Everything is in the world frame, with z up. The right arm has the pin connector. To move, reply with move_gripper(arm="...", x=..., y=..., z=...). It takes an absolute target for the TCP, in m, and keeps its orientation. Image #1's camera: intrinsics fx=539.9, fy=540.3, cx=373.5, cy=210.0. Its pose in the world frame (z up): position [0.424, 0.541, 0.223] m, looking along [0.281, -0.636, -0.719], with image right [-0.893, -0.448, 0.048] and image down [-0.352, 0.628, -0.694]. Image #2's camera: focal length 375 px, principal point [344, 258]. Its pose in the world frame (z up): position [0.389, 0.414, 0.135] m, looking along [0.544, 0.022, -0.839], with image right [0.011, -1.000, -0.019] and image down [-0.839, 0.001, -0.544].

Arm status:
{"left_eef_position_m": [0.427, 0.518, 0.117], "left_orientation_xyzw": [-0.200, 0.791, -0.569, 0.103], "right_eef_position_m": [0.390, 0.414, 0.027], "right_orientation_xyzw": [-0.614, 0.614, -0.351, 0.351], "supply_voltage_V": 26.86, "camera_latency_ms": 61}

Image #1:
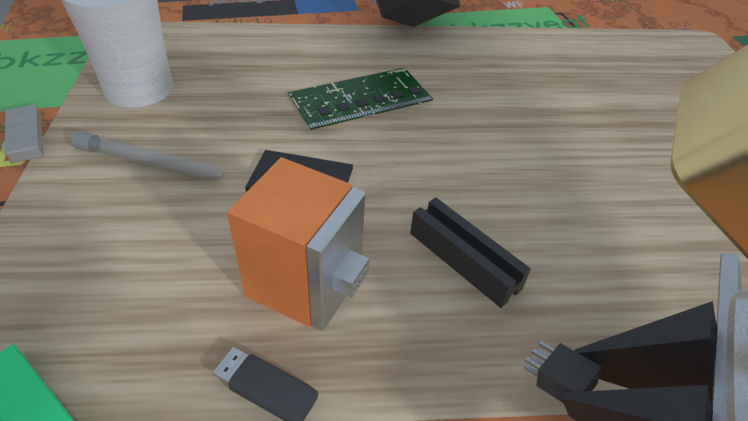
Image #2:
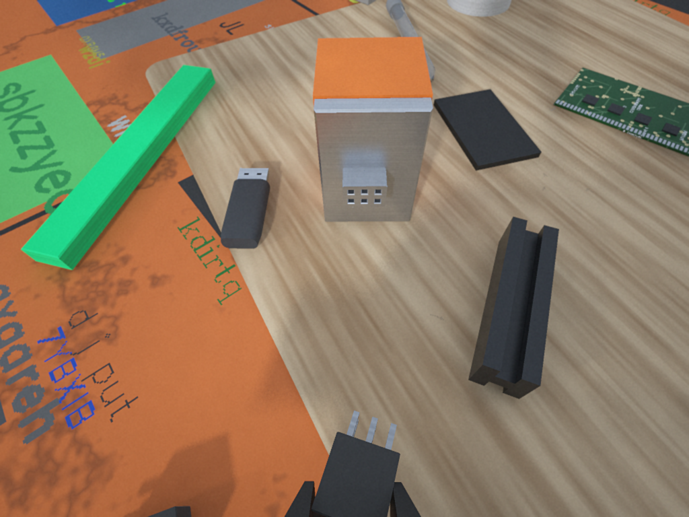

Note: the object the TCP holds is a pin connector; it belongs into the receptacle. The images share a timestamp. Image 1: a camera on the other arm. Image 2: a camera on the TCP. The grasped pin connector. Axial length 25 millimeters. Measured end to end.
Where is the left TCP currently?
[0.427, 0.518, 0.117]
